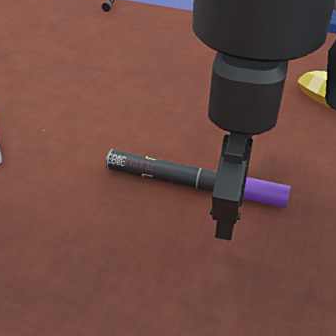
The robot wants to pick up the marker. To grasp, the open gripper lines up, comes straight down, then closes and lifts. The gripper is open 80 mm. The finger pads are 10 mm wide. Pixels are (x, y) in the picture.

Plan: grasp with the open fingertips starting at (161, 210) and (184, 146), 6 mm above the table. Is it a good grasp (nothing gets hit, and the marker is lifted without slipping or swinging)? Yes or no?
Yes
